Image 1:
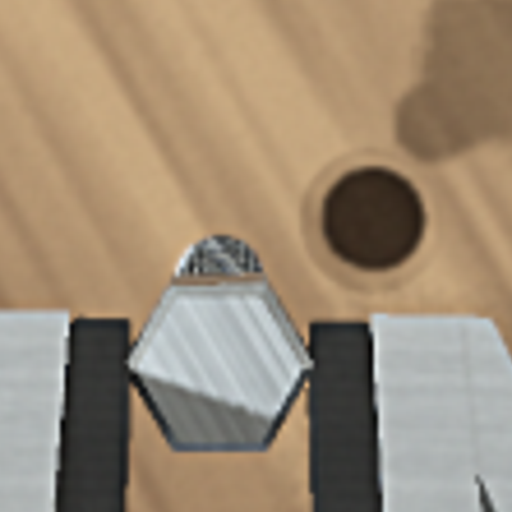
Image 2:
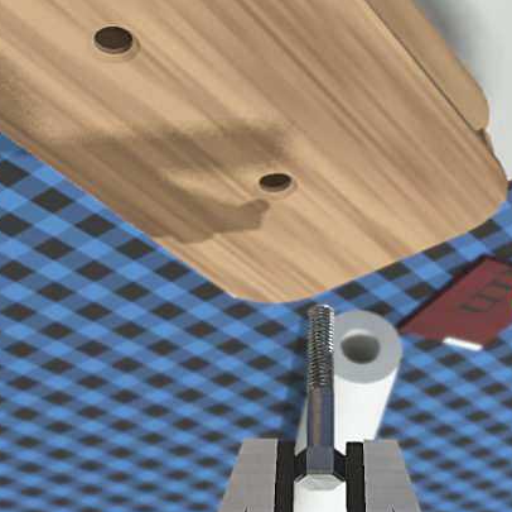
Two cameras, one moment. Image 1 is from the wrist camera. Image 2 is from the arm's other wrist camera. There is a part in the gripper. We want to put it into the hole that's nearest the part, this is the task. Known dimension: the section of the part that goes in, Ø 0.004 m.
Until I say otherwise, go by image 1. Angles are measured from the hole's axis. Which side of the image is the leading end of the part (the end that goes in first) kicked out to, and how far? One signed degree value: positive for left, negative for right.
7°
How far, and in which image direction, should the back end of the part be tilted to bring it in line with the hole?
7° to the left
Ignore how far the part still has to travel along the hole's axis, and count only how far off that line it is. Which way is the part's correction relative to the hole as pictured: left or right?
Right
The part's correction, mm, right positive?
4.7 mm
